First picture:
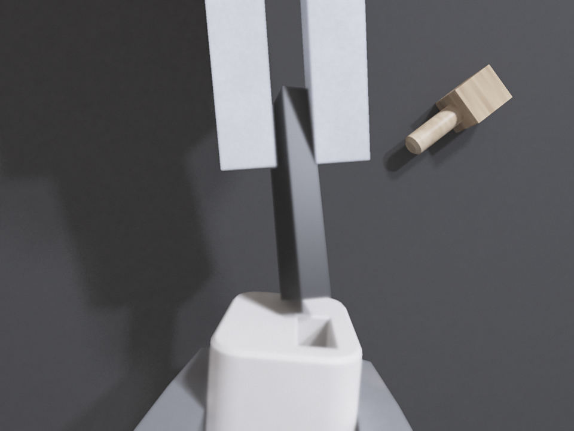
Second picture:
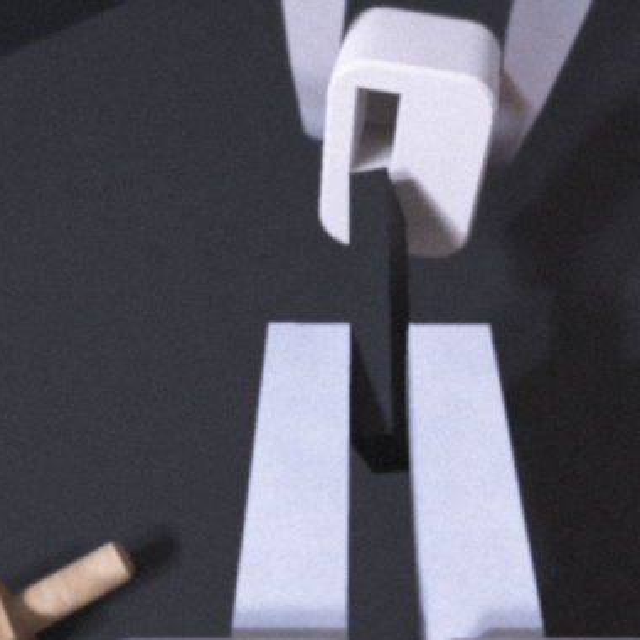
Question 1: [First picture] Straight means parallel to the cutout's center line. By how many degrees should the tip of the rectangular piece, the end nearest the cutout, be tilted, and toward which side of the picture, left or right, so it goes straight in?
10° to the left

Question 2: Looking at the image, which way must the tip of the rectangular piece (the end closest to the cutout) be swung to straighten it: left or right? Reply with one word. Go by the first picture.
left

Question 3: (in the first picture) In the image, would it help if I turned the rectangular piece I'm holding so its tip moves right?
No

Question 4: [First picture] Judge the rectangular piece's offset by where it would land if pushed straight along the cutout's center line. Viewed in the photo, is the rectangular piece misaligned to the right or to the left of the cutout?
Left

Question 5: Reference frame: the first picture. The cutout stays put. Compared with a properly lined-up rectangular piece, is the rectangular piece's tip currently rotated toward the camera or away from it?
The tip is rotated 15° toward the camera.

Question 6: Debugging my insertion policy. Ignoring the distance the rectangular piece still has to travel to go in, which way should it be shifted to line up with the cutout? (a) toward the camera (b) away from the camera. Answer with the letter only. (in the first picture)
a

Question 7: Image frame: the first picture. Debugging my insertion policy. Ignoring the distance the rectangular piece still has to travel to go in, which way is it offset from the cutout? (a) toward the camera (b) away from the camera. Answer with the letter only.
b
